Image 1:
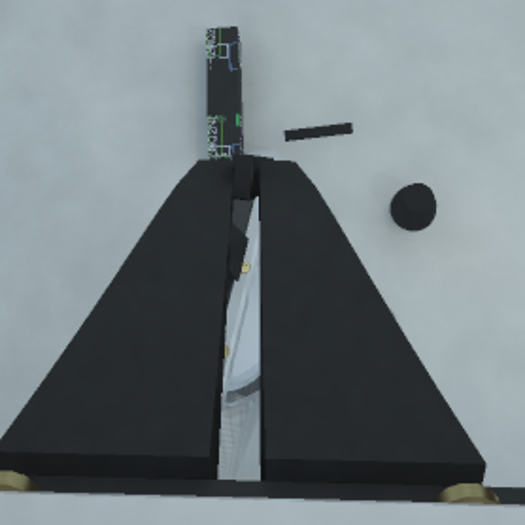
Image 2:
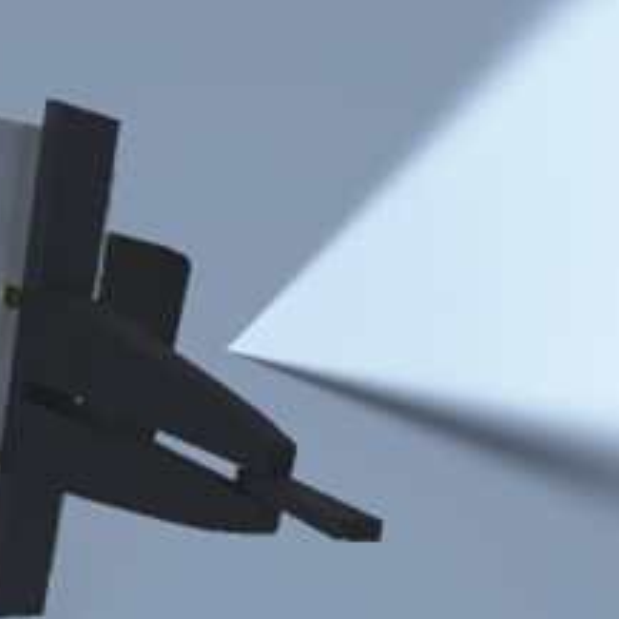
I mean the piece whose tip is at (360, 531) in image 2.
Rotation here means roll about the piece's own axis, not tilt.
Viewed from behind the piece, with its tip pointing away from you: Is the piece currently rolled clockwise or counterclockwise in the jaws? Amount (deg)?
clockwise, 7°

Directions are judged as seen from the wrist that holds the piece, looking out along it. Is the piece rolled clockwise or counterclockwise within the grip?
clockwise

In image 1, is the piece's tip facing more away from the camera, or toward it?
away

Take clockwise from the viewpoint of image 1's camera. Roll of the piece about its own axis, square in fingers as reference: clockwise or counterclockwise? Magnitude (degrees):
clockwise, 7°
